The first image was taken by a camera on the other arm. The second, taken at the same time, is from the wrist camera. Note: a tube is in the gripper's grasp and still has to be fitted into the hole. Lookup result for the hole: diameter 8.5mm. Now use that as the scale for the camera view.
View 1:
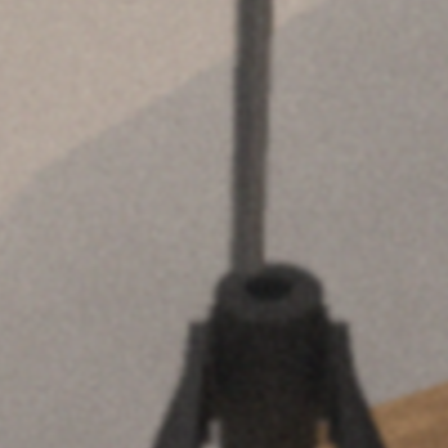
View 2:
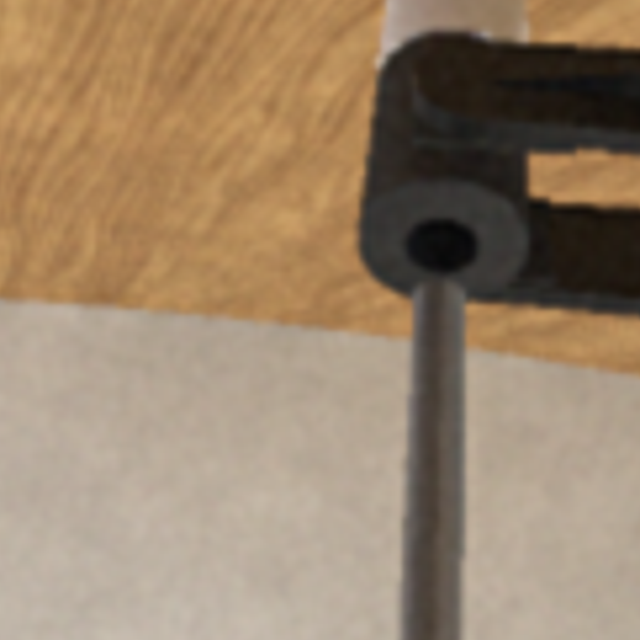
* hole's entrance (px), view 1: (268, 287)
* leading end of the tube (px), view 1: (246, 264)
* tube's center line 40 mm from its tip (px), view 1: (253, 47)
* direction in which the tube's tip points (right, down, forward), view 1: [-0.04, 0.94, 0.33]
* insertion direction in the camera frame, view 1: [0.00, 0.95, 0.31]
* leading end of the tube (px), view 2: (439, 299)
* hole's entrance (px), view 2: (442, 246)
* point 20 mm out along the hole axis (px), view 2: (434, 372)
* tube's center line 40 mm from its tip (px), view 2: (432, 580)
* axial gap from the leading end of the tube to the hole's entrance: 4.7 mm
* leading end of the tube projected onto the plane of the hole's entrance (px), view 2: (441, 271)
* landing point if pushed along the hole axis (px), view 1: (246, 288)
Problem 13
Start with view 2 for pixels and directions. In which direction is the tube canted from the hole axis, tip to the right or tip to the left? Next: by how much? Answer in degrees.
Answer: left, 1 degree
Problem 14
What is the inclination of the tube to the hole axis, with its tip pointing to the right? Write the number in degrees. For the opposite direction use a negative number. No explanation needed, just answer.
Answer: -1
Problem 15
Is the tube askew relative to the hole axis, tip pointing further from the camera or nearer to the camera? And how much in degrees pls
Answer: further, 2 degrees
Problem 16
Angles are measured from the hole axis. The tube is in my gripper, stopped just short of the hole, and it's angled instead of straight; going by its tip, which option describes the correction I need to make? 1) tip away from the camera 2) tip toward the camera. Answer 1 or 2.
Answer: 2
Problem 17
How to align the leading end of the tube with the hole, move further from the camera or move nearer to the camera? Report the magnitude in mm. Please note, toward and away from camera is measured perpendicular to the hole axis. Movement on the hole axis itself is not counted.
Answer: nearer, 3.9 mm
